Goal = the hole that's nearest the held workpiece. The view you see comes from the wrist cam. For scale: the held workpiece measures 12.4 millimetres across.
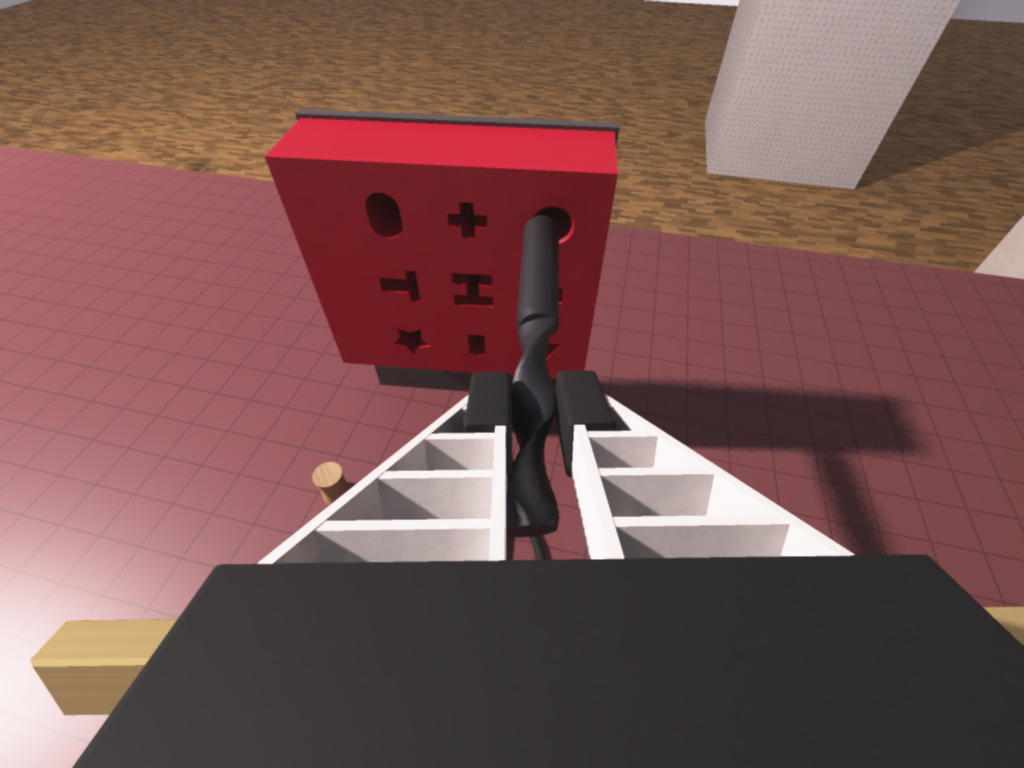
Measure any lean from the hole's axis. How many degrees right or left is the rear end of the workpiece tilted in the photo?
2° right.

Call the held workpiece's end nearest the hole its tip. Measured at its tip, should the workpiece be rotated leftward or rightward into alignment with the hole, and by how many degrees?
Rightward, 2°

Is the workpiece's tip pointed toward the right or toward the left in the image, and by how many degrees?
Toward the left, 2°

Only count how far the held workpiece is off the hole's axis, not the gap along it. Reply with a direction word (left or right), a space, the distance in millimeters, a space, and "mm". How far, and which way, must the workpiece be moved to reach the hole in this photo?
right 3.7 mm

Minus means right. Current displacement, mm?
3.7 mm

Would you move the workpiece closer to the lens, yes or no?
Yes

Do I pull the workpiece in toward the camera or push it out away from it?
Pull it in toward the camera, 0.8 mm.
